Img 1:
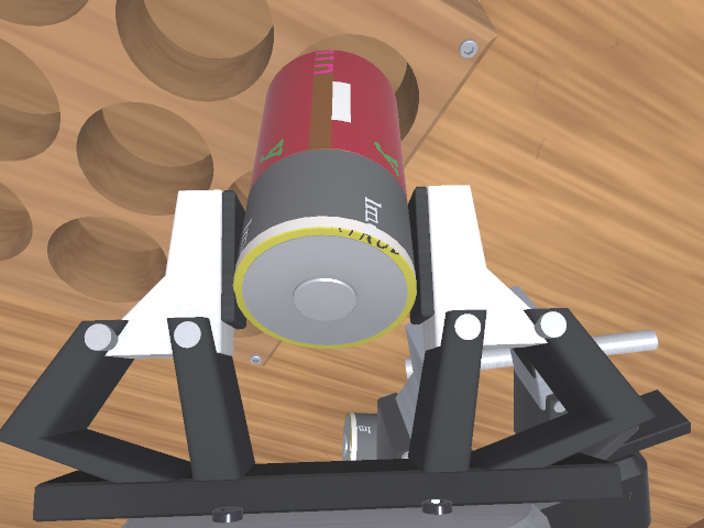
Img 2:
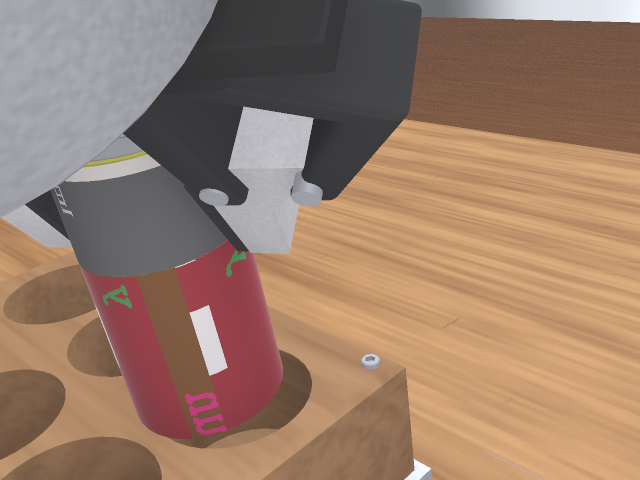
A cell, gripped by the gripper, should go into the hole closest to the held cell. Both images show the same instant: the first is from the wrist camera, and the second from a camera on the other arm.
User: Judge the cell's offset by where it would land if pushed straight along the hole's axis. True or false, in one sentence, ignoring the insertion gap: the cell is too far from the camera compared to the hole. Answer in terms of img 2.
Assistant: True, it is too far from the camera.
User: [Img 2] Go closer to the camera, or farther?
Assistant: Closer.
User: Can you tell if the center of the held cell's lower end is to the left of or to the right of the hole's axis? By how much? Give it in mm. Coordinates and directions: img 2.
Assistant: Left, 4.4 mm
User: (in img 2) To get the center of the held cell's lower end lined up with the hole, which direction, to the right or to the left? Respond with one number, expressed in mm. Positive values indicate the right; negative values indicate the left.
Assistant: +4.4
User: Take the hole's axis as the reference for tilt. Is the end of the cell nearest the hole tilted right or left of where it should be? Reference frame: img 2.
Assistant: right
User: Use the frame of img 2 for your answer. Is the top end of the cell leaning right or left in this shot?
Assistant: Left.
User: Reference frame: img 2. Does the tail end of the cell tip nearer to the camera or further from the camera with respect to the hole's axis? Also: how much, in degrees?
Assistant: Nearer, 2 deg
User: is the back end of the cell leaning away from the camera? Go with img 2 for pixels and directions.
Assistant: no
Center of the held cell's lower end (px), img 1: (331, 111)
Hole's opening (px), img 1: (349, 104)
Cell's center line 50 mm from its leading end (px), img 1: (326, 252)
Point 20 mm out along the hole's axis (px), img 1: (352, 146)
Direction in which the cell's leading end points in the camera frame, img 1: [0.00, -0.72, 0.69]
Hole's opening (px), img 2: (232, 392)
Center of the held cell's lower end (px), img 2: (210, 385)
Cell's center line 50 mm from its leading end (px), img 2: (145, 181)
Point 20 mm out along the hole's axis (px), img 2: (216, 315)
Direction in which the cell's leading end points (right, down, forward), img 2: [0.18, 0.87, 0.46]
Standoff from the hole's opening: 2.1 mm
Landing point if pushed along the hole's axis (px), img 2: (212, 393)
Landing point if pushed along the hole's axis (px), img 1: (330, 107)
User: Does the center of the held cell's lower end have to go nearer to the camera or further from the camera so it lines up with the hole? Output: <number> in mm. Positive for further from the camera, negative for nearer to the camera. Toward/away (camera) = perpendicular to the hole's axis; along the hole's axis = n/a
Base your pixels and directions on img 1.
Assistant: -0.6
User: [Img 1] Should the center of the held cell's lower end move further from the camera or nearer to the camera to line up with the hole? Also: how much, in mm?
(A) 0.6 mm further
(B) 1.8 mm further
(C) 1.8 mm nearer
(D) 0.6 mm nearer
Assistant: D
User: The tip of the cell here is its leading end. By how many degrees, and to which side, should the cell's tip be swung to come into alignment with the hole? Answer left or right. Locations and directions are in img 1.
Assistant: 2 degrees, left
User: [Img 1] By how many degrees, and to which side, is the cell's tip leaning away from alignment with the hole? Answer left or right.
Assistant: 2 degrees, right
